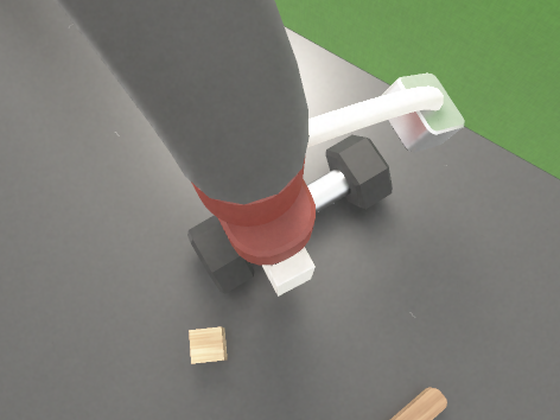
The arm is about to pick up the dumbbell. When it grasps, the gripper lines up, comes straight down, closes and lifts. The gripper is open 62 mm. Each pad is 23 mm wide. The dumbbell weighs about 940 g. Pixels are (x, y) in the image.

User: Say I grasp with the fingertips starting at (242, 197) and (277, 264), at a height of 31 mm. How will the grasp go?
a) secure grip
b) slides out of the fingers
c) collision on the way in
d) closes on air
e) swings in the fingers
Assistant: b
